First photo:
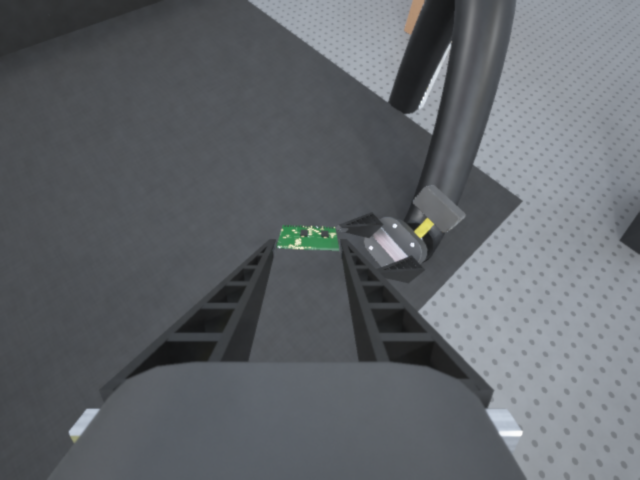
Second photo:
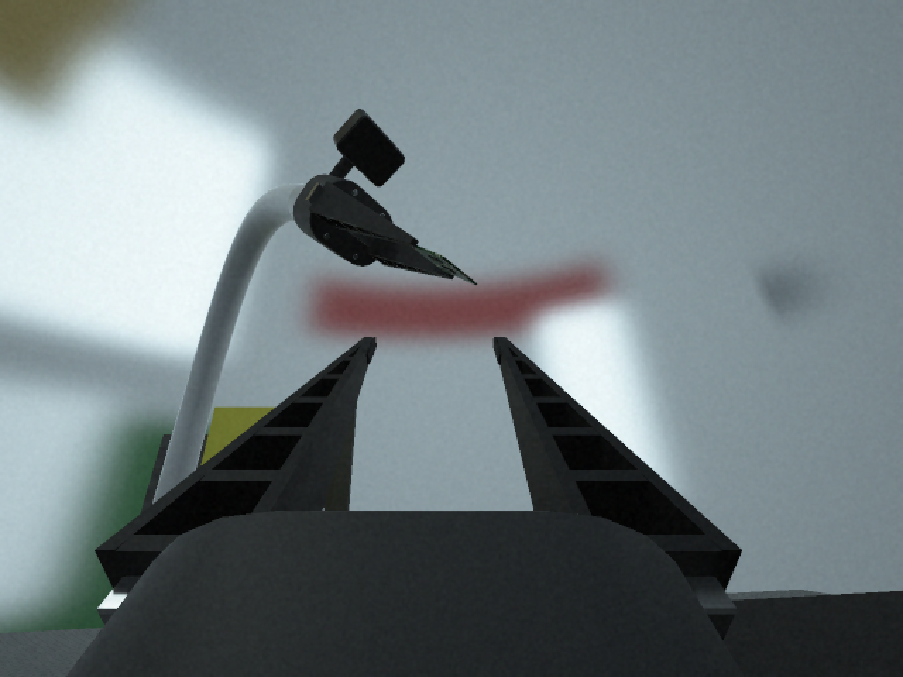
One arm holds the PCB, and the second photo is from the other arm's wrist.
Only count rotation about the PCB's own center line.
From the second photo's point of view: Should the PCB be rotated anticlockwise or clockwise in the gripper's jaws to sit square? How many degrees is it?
Clockwise, 2.6°
